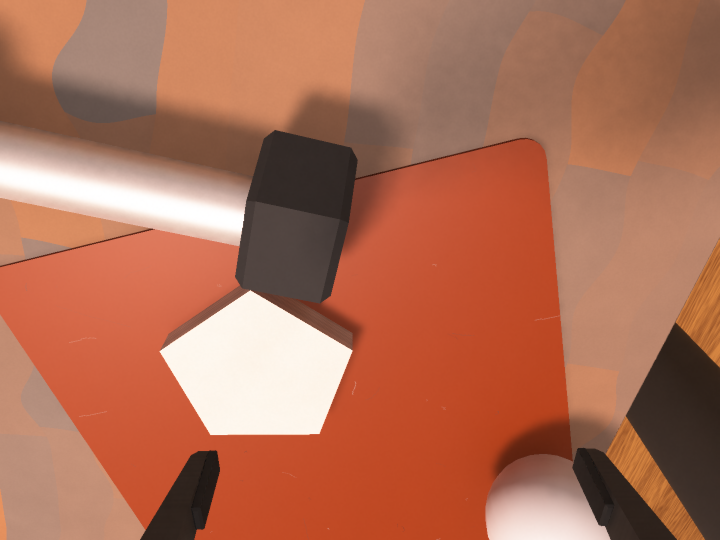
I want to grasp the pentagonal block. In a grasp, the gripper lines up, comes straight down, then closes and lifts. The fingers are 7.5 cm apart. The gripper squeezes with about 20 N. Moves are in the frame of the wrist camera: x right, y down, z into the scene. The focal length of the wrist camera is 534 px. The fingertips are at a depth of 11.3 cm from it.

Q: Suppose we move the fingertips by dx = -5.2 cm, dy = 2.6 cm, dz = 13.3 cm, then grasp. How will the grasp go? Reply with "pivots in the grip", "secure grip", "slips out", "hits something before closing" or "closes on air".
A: secure grip

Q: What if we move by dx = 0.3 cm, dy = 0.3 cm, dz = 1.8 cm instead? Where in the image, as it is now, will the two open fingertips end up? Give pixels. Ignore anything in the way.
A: [249, 446] and [555, 444]

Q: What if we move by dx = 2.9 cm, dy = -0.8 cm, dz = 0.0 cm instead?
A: [357, 423] and [710, 421]

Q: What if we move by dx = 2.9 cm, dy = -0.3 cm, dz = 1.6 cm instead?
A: [357, 424] and [665, 422]

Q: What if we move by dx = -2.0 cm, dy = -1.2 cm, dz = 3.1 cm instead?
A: [173, 372] and [453, 371]

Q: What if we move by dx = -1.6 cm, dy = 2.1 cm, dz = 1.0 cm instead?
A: [162, 536] and [488, 533]
